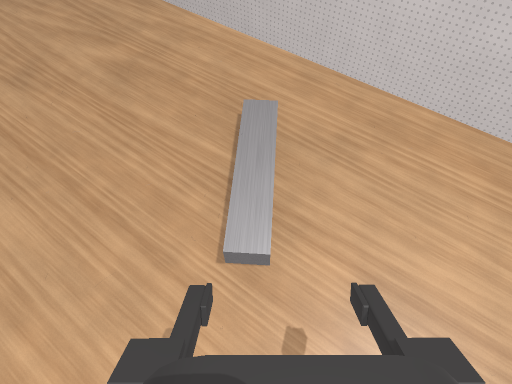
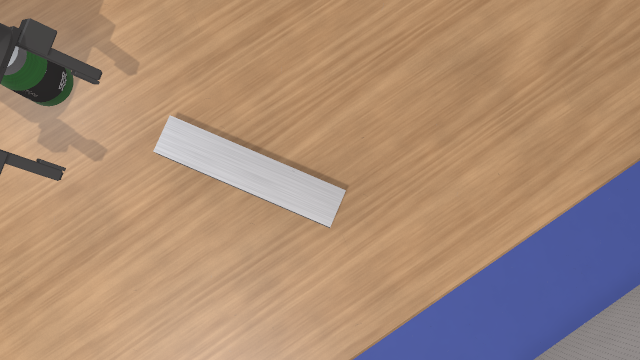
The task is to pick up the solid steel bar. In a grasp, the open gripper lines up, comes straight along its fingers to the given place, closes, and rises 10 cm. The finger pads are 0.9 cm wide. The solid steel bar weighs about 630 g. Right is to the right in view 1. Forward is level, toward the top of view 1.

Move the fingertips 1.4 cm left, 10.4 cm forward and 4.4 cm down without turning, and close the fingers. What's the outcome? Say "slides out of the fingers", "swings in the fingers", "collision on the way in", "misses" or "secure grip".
misses
